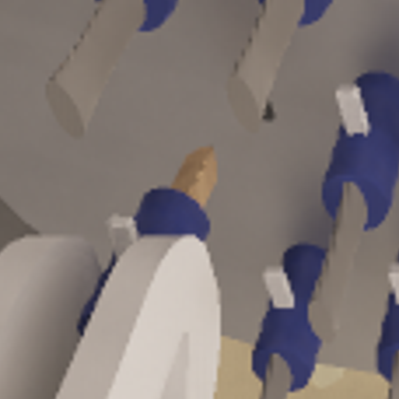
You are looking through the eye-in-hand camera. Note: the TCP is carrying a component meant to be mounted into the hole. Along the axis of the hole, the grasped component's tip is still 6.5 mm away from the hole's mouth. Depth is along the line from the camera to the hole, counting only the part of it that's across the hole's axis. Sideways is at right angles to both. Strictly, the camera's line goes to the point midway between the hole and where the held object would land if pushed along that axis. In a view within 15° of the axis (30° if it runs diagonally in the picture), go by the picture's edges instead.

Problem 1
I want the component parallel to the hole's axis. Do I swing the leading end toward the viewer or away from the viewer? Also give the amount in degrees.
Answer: away, 3°
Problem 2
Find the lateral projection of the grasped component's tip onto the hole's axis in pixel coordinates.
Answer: [237, 150]
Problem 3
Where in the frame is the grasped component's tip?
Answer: [207, 152]
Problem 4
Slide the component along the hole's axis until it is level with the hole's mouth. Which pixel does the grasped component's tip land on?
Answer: [226, 108]
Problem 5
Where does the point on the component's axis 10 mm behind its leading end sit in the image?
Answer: [168, 229]
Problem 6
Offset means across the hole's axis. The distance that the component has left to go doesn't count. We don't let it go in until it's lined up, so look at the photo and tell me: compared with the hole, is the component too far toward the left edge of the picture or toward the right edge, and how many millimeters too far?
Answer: Toward the left edge, 2.7 mm
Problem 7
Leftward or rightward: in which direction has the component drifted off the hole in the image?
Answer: Leftward
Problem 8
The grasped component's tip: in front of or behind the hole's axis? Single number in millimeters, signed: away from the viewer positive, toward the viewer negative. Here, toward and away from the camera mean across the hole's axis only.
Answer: 1.8
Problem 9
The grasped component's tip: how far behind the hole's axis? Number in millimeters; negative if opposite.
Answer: 1.8
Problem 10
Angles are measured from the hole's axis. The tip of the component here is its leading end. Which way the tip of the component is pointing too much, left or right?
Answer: It points too much to the right.
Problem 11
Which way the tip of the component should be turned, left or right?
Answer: It should be turned to the left.
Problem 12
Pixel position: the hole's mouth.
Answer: [254, 106]
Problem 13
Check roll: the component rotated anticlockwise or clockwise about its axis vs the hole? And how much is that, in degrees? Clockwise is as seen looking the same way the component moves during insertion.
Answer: Hard to tell from this view: probably between 25° clockwise and 4° anticlockwise. I'd look again from closer, or from another side.
